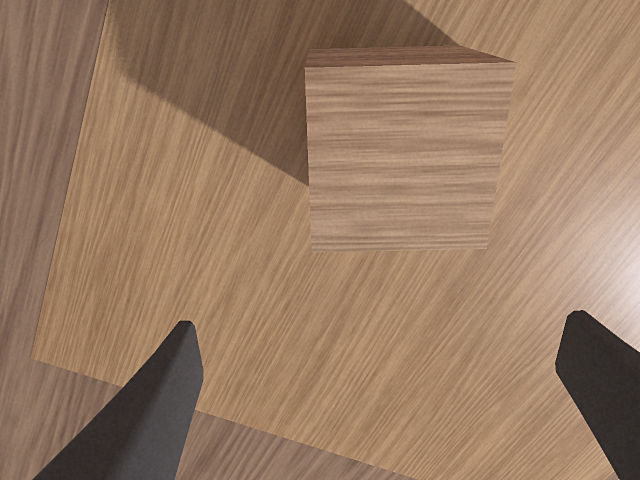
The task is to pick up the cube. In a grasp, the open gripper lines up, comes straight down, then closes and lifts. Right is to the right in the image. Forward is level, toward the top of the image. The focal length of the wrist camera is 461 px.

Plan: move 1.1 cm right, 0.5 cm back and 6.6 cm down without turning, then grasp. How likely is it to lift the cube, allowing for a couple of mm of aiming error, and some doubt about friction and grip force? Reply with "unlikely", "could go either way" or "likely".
likely
